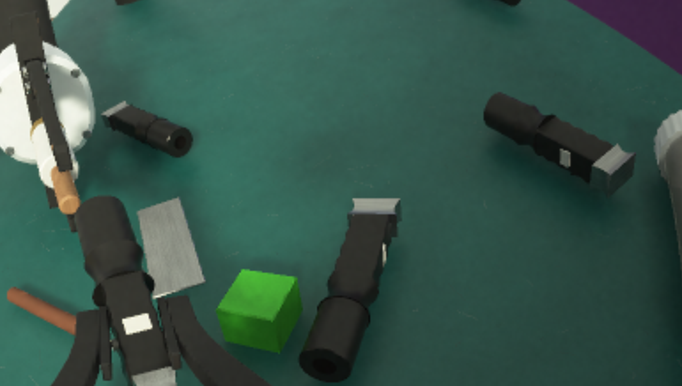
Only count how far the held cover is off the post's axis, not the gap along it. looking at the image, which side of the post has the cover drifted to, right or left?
right
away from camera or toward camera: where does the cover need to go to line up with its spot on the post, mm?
toward camera, 5 mm
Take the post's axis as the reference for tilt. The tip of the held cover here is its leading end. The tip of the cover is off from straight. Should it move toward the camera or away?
away
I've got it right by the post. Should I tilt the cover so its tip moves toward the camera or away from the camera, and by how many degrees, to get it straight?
Tip away from the camera, 14°
